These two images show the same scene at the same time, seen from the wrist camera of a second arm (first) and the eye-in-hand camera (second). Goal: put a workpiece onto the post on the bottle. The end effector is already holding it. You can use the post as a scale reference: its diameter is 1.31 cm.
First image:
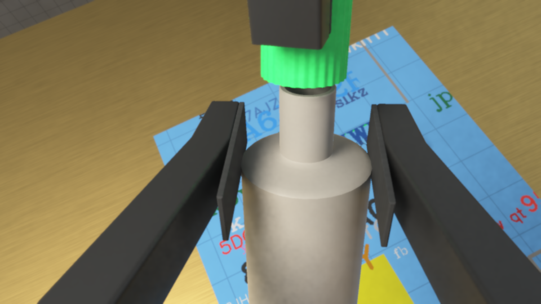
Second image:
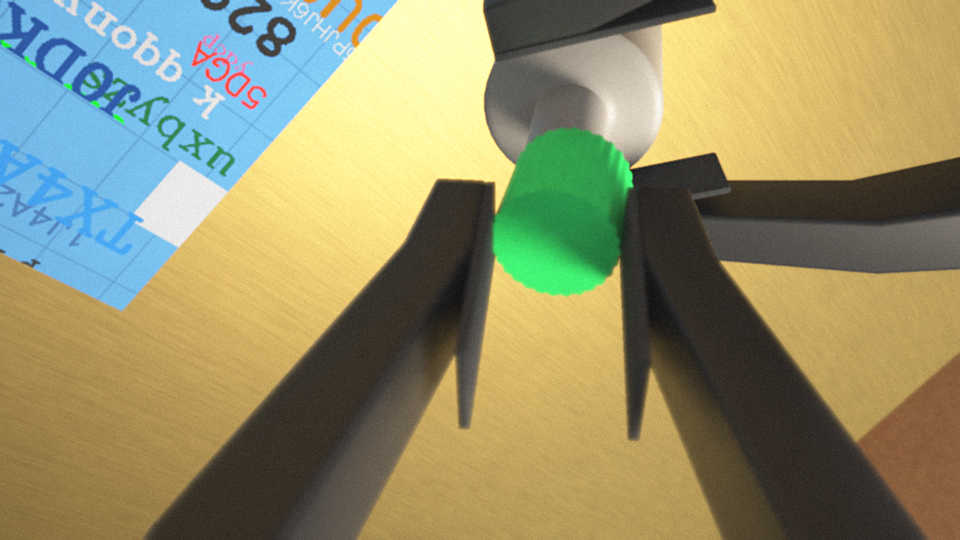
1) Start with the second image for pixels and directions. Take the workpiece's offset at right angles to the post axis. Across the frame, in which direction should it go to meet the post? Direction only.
left
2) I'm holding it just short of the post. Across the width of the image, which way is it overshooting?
To the right.
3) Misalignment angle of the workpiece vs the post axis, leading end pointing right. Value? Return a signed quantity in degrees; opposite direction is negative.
4
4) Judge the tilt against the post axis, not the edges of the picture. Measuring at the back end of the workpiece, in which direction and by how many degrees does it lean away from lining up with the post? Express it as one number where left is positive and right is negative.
+4°
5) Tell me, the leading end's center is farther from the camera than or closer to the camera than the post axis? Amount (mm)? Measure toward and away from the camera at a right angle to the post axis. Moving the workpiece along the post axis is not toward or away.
0.3 mm farther
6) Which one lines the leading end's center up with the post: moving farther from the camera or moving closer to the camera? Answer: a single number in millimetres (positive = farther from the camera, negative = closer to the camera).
-0.3
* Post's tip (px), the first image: (307, 85)
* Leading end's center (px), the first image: (303, 74)
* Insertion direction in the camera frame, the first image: [0.02, 0.86, 0.50]
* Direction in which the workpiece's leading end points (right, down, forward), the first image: [0.00, 0.90, 0.44]
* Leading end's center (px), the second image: (572, 180)
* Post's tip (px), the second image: (562, 165)
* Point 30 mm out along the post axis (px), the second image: (542, 281)
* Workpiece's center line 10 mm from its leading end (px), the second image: (562, 215)
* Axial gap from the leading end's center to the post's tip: 3.4 mm
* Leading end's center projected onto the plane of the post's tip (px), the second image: (574, 169)
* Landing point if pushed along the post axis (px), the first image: (303, 89)
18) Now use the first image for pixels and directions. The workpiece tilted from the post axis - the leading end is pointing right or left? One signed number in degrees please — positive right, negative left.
-1
